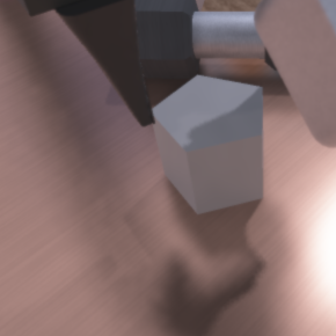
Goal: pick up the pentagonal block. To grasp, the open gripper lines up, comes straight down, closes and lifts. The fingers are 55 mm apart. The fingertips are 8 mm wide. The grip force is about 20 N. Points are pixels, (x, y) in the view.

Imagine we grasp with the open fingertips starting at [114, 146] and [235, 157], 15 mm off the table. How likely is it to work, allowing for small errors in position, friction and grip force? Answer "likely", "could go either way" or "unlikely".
unlikely
